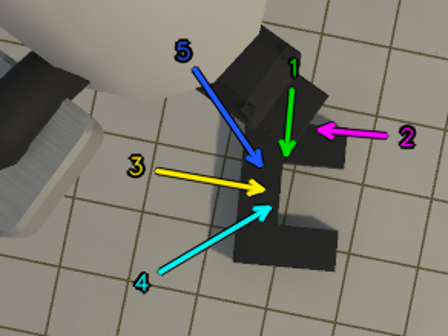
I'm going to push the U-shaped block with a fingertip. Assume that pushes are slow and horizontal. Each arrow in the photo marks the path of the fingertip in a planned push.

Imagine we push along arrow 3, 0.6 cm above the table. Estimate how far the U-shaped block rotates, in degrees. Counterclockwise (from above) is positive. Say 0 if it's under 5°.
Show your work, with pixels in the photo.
The push goes from [157, 170] to [262, 189].
In the photo, it goes mostly right.
The center of mass is at [283, 194].
The push's line passes through the center of mass.
Pushing right, through the center of mass, slides it with almost no turn.
Answer: 0
